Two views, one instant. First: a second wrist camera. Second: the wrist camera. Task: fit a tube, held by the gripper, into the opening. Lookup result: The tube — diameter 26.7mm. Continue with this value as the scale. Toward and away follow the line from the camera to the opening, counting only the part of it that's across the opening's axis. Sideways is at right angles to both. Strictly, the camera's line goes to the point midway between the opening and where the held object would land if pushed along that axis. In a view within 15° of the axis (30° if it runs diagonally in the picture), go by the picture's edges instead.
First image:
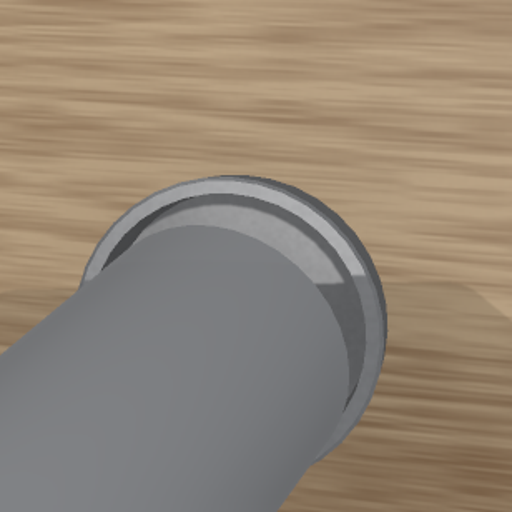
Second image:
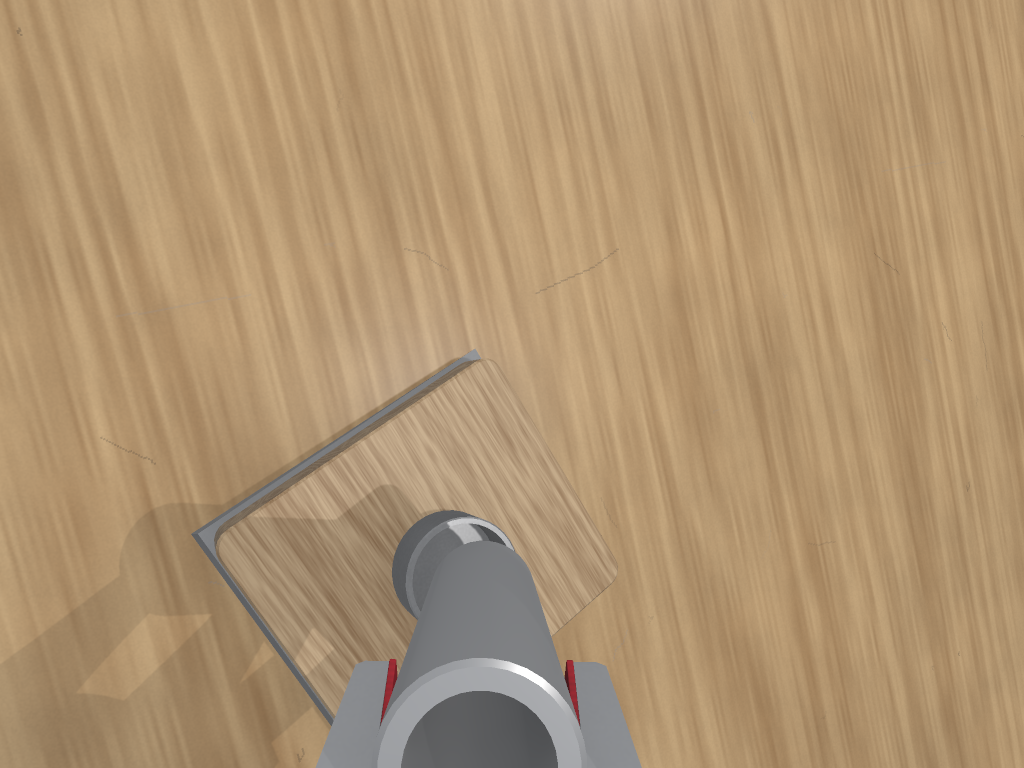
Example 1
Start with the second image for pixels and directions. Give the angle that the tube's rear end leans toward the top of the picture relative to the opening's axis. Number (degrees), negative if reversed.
-11
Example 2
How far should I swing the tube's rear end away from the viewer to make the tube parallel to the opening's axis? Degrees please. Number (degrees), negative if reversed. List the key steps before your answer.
Tip at (482, 593)
50 mm back along its center line: (481, 653)
If it were straight, that would be at (578, 653)
The difference has a component of 75.0 px toward the viewer
At about 4.61 px/mm, that's 75.0 / 4.61 = 16.3 mm
Its rear end leans asin(16.3 / 50) = 19° that way, so its tip points away from the viewer
Answer: 19
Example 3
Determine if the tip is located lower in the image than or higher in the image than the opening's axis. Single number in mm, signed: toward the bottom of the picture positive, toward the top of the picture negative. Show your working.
Tip at (482, 593), opening at (464, 577)
Gap along the axis ≈ 13.9 mm
Pushed straight in, it lands at (464, 581)
Its miss has a component of 3.9 px toward the bottom of the picture
Scale that way ≈ 3.78 px/mm
Offset = 3.9 / 3.78 = 1.0 mm
Answer: 1.0
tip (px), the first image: (216, 352)
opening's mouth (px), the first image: (224, 330)
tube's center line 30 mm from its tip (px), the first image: (91, 486)
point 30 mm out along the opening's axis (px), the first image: (185, 363)
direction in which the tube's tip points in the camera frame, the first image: [0.53, -0.23, 0.82]
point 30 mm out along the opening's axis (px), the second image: (508, 604)
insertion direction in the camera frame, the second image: [-0.40, 0.03, 0.92]
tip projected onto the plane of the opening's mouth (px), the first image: (232, 338)
